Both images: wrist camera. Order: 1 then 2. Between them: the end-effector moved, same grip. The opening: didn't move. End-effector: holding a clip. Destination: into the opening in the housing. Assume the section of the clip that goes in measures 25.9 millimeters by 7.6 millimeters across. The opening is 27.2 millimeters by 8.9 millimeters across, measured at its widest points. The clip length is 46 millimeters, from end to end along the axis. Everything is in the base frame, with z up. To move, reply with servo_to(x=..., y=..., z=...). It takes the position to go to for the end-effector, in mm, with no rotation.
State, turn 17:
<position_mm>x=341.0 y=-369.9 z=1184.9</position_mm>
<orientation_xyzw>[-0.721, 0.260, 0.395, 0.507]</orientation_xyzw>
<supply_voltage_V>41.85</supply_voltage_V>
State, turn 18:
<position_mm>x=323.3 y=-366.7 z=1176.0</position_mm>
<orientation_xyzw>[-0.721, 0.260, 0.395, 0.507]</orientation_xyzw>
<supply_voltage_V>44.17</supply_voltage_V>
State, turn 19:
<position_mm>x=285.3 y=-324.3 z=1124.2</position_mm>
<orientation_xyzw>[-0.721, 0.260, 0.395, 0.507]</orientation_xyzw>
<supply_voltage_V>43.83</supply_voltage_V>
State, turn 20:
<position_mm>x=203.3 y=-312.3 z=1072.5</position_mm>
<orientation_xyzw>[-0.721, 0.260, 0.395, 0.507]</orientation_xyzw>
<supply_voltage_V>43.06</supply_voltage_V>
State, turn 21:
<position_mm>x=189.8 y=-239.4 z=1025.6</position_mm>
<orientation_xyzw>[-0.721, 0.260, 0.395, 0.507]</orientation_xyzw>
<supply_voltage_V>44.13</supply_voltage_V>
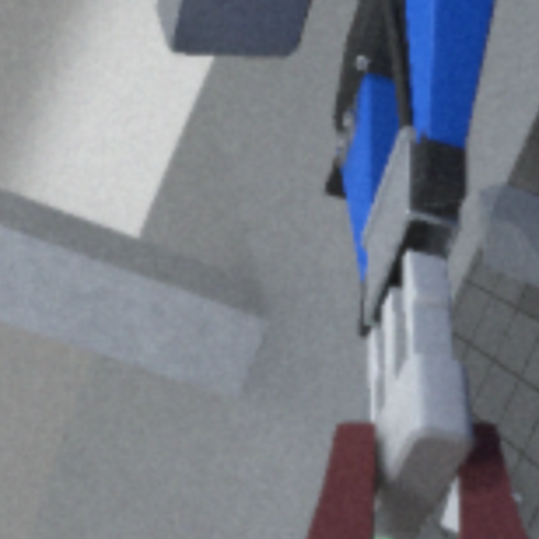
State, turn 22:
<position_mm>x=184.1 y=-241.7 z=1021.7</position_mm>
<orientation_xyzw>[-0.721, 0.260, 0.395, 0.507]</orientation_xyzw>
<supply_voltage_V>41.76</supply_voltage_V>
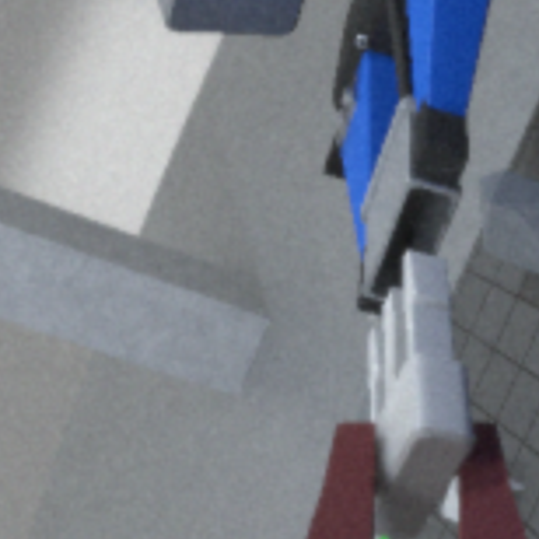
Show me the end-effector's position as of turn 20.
x=203.3 y=-312.3 z=1072.5
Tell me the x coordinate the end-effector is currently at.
184.1 mm
